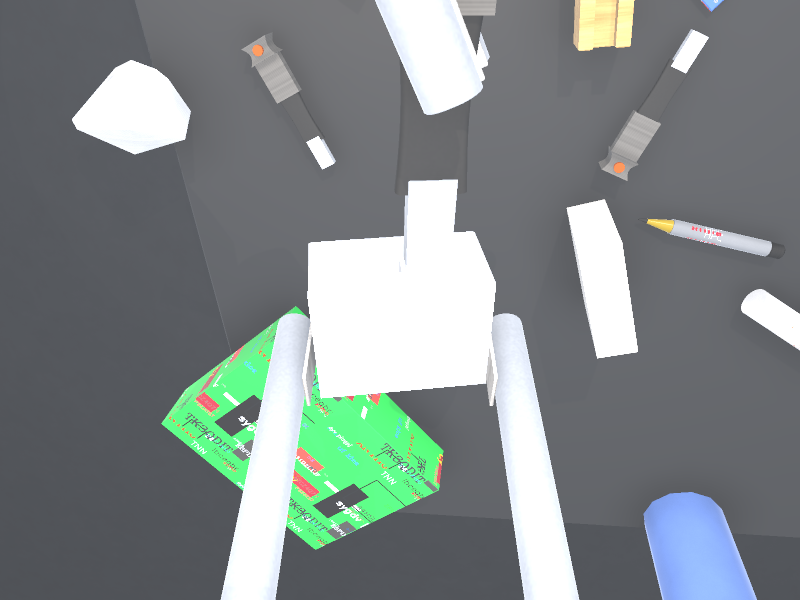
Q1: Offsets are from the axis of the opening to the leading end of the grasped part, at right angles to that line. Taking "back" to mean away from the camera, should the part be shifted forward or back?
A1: back

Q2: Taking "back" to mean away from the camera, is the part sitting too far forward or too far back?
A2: too far forward

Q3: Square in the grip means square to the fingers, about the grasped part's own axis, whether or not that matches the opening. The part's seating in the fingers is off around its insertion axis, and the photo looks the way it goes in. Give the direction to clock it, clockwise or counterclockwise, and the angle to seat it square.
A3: clockwise, 17°

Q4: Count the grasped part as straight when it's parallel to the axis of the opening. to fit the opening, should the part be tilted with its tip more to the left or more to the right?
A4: right

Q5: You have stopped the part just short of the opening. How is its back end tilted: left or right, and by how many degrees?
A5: Right, 2°

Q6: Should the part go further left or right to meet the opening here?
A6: left

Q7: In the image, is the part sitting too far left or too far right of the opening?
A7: Right
